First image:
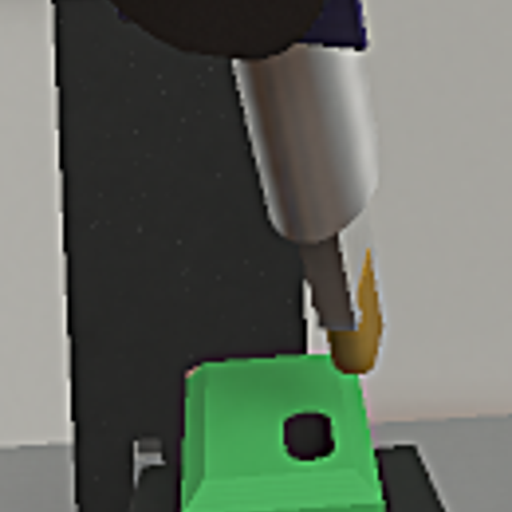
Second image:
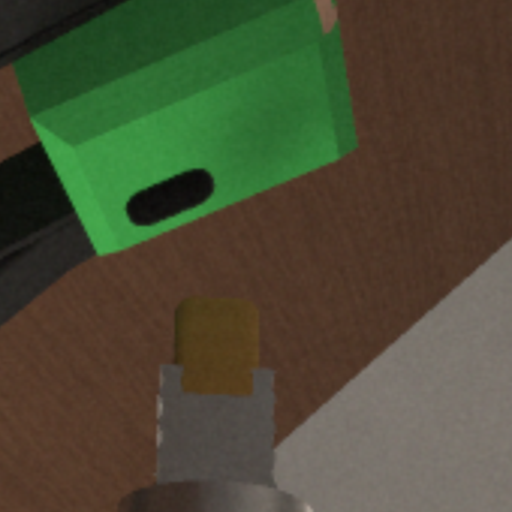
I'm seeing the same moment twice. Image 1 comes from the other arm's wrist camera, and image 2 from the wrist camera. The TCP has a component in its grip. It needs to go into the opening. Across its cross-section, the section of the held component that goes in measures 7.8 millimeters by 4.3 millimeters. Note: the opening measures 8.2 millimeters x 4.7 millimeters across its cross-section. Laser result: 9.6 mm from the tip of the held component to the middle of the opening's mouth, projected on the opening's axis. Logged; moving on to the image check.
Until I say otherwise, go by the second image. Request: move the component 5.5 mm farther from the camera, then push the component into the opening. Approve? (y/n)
No. That move goes the wrong way. Tilt the component's rear end 16° right and 7° farther from the camera, pivoting on its tip. Roll it 17° counterclockwise, as seen from its rear end. Move the component 5.5 mm closer to the camera. Then slide it straight in.

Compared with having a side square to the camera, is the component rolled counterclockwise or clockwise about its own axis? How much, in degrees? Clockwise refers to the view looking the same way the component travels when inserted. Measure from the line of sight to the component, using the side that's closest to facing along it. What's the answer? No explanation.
4° clockwise
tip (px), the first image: [358, 346]
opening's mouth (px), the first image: [308, 435]
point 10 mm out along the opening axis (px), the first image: [302, 348]
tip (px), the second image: [216, 312]
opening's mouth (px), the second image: [170, 198]
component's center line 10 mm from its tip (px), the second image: [215, 400]
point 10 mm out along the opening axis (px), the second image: [201, 283]
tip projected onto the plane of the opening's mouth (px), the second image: [187, 233]
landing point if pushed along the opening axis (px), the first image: [362, 429]

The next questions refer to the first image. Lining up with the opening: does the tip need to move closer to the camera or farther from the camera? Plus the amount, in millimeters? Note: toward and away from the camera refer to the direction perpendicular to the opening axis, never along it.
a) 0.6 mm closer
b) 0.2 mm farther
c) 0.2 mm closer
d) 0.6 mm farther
a

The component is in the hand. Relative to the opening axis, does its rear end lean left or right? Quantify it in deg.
6° left
